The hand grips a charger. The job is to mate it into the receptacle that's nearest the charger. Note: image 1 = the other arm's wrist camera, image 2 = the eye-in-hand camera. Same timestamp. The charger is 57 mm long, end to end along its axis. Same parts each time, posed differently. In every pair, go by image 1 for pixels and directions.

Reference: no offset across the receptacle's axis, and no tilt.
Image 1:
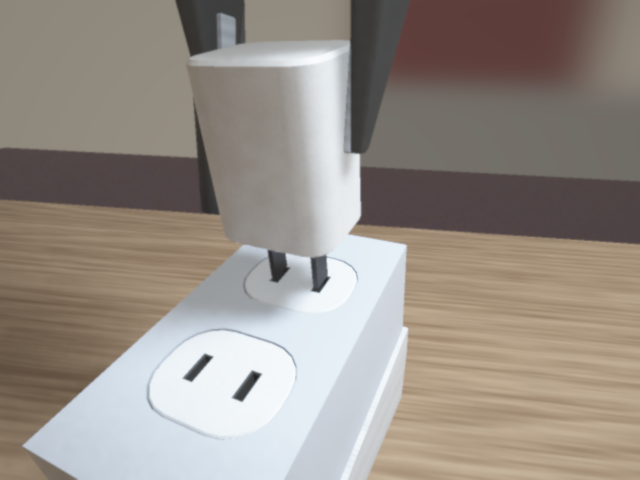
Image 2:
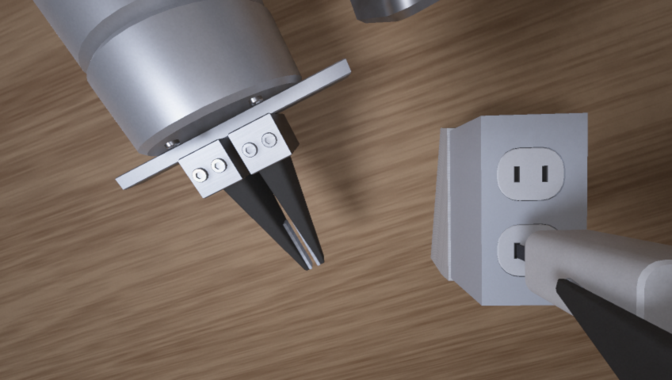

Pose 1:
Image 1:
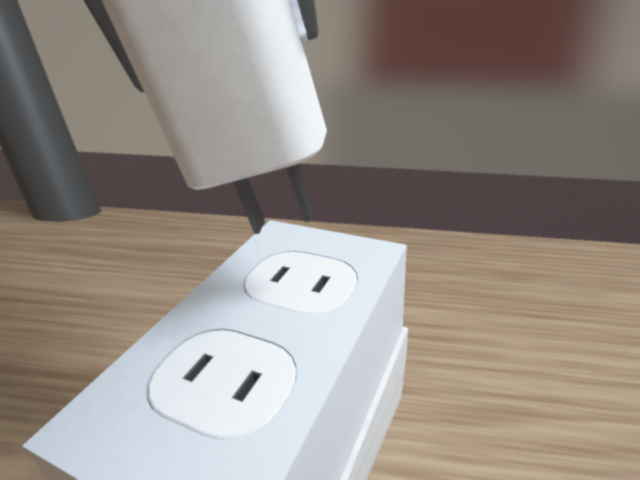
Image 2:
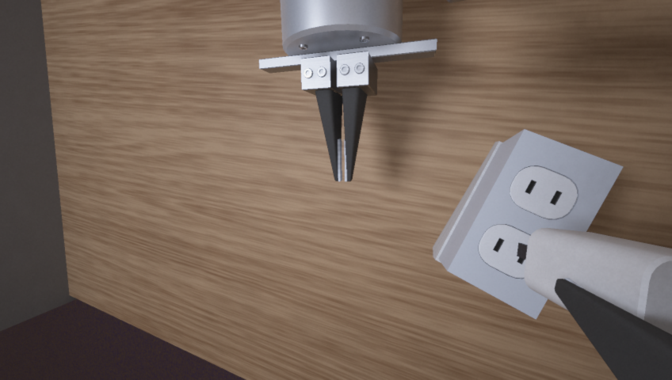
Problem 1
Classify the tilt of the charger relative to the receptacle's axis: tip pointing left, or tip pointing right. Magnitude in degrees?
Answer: Right, 12 degrees

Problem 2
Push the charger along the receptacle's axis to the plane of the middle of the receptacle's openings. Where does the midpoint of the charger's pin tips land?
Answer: (293, 287)

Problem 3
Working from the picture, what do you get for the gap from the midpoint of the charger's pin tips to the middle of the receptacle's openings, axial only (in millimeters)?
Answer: 19.7 mm

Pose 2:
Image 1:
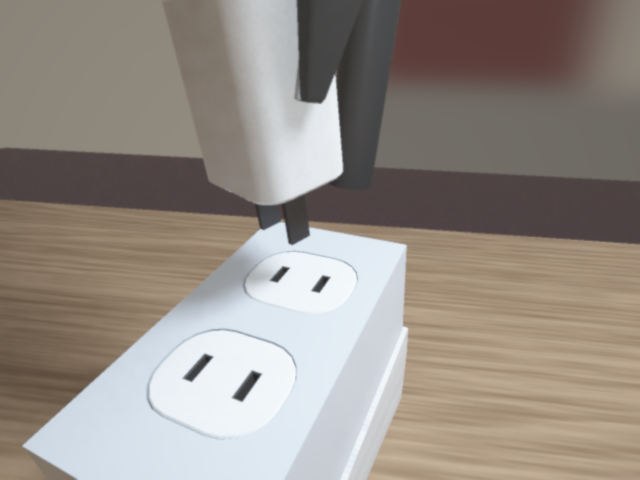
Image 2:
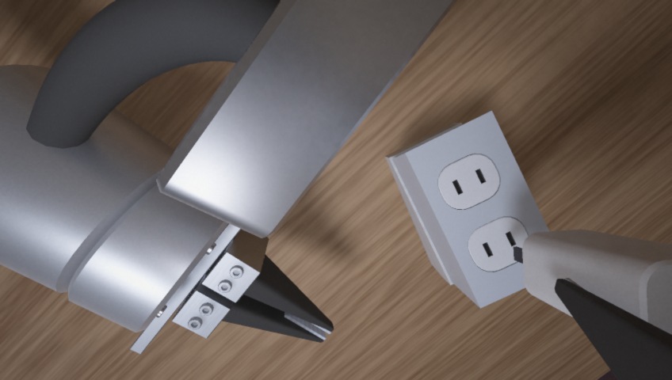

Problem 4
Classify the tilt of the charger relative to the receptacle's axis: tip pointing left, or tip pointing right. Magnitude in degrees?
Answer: Right, 2 degrees

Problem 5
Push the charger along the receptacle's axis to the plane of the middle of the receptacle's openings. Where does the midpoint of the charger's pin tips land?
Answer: (289, 268)

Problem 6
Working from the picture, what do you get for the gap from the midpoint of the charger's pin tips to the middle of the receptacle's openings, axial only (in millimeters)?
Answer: 11.7 mm

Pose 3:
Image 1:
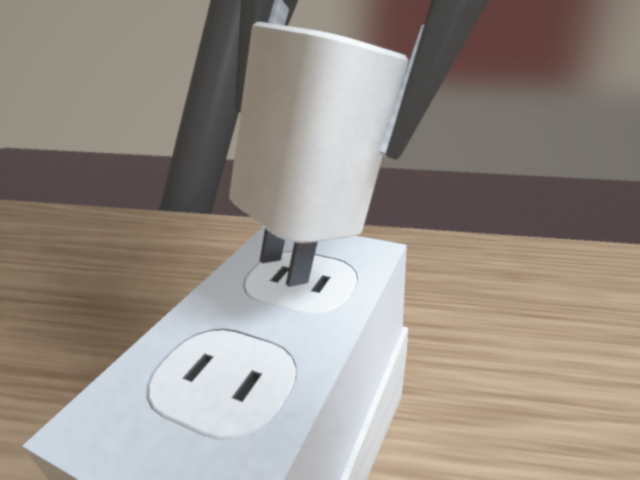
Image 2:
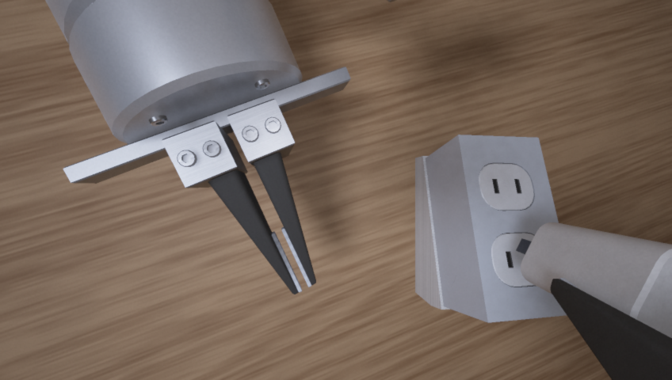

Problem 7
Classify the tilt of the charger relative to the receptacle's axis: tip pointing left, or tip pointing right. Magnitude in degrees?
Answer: Left, 17 degrees

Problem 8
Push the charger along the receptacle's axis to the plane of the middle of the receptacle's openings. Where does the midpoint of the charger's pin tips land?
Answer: (284, 284)

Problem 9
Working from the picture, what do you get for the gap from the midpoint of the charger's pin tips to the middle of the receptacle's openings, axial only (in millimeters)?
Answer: 3.9 mm

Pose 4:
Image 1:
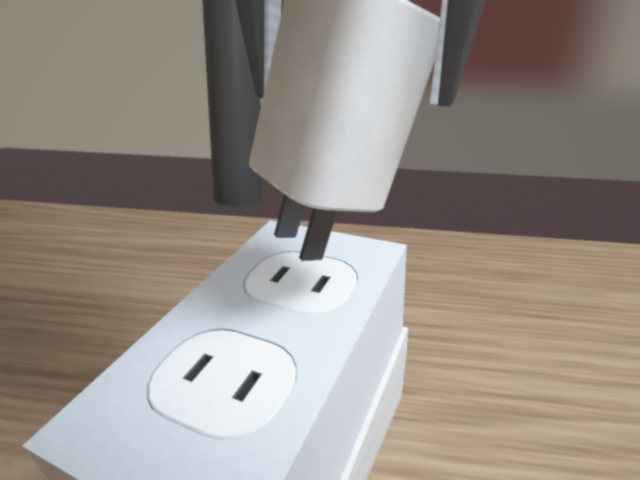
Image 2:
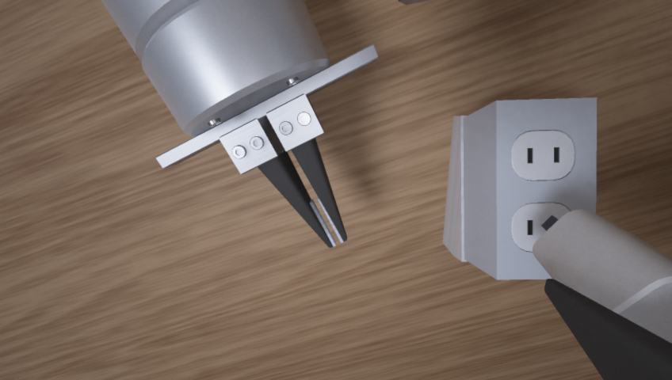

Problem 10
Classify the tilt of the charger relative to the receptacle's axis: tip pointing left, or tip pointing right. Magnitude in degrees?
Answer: Left, 21 degrees

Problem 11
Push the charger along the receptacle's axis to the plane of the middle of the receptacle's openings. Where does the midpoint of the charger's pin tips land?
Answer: (301, 283)

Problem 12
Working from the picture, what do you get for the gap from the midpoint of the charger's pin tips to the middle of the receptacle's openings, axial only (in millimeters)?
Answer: 11.5 mm
